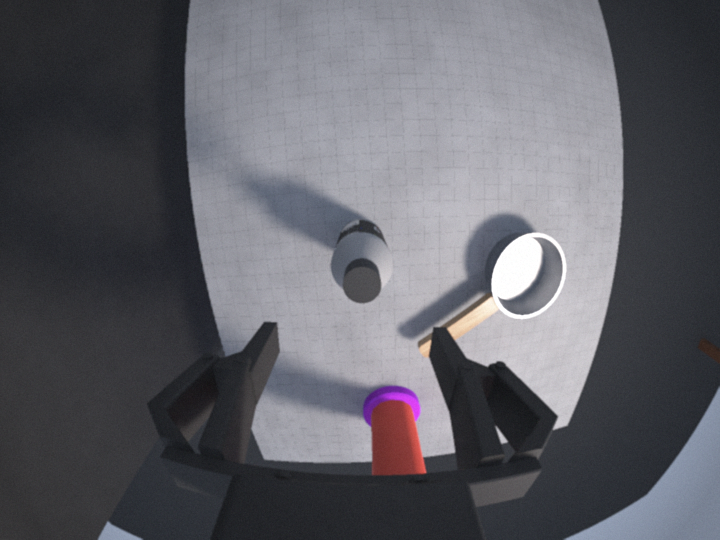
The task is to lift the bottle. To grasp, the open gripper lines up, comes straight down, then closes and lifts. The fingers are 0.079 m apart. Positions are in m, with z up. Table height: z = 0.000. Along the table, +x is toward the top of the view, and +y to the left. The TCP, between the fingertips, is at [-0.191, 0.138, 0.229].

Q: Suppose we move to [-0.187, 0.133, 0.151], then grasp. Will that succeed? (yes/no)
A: yes

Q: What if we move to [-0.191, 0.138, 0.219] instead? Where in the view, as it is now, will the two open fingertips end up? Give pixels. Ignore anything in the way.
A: [283, 328] and [426, 333]

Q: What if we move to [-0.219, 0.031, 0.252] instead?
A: [485, 404] and [593, 387]

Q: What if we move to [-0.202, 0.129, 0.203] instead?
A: [304, 332] and [433, 336]

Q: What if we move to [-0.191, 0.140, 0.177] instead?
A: [294, 298] and [411, 302]
